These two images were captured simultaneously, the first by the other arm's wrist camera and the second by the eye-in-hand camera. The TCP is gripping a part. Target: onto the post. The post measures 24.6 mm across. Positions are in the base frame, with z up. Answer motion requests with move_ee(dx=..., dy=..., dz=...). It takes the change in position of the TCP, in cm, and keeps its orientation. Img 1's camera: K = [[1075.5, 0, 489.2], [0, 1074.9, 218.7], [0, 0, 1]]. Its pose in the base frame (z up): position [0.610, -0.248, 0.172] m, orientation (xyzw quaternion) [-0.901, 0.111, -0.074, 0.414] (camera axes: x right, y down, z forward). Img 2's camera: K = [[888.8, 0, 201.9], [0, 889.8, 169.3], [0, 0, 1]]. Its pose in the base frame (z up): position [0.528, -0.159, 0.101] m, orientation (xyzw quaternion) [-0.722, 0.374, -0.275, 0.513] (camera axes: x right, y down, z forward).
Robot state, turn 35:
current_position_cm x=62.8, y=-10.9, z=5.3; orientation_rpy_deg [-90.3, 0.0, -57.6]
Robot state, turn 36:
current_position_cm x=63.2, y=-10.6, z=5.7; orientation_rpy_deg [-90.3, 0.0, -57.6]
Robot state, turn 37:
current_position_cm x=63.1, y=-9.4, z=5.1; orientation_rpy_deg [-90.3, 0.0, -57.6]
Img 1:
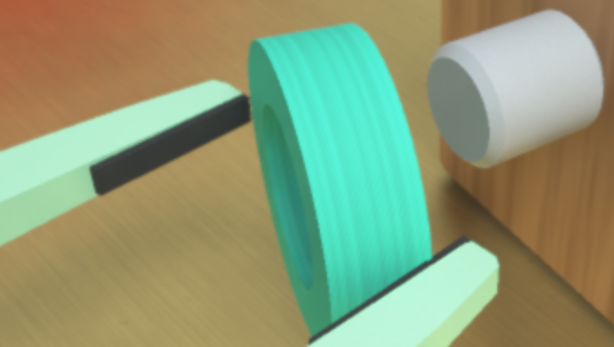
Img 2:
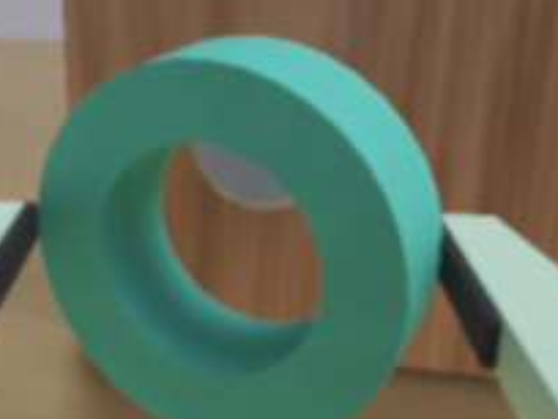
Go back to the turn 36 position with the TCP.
move_ee(dx=0.1, dy=-1.2, dz=0.6)
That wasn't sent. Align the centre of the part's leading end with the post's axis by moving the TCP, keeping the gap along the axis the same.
move_ee(dx=-0.1, dy=0.3, dz=0.6)
